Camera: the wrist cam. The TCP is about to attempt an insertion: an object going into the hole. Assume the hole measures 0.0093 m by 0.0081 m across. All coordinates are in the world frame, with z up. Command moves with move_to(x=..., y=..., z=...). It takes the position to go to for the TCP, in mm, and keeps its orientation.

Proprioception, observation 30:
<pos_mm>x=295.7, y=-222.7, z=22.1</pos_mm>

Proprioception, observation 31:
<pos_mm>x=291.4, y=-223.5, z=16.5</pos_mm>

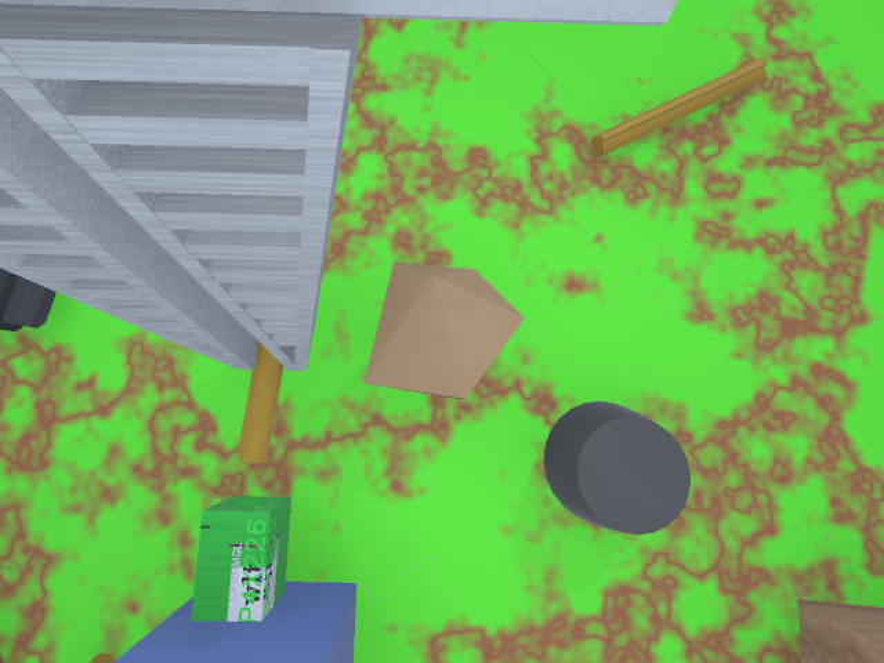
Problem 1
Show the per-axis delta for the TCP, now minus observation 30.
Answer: x=-4.3, y=-0.8, z=-5.6

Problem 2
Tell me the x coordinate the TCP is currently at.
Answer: 291.4 mm
